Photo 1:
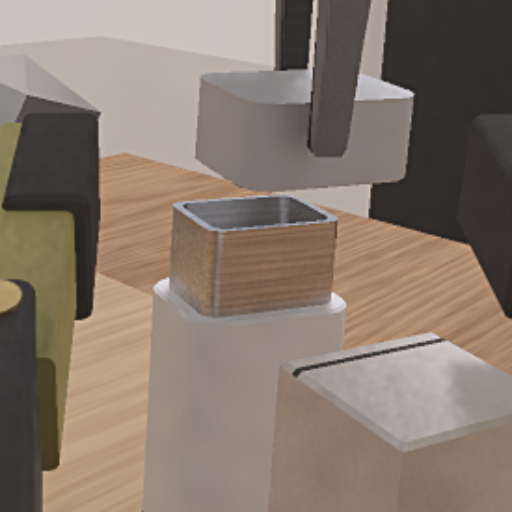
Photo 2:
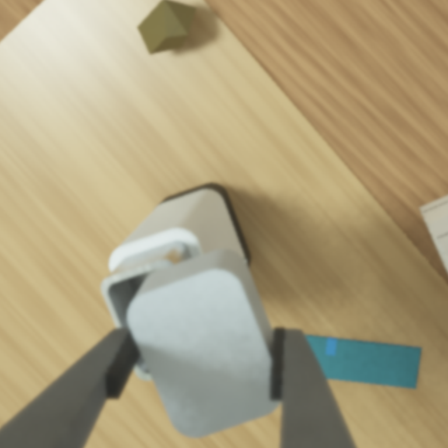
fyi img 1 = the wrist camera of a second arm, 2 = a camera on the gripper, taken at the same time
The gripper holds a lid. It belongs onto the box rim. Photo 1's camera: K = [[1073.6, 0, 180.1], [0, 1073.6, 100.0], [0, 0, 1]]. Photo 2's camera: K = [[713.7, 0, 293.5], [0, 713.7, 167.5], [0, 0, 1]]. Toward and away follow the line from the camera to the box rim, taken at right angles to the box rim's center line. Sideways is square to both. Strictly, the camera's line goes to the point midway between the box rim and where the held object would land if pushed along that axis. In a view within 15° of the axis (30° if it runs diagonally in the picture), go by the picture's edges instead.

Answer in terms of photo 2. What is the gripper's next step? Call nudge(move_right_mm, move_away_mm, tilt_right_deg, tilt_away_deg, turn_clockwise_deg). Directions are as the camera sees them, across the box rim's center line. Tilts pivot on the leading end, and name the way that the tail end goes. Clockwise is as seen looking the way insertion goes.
nudge(-12.3, 10.5, -2, 1, 1)
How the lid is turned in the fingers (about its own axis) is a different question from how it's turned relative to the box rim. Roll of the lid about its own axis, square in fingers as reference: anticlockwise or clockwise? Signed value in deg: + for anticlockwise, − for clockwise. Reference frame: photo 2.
20
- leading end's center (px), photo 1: (298,166)
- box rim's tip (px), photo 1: (254,211)
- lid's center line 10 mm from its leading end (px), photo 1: (303,109)
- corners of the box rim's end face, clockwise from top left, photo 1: (168,202), (293,193), (343,220), (211,232)
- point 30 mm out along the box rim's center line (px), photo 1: (266,50)
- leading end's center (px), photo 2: (213,326)
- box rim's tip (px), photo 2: (155,321)
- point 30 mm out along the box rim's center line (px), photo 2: (119,382)
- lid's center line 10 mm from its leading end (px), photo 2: (208,346)
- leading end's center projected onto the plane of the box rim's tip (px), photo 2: (222,304)
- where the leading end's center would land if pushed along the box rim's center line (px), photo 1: (293,239)
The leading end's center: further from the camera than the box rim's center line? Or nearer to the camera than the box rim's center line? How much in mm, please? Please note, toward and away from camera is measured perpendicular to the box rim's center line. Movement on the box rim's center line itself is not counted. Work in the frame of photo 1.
14.5 mm nearer
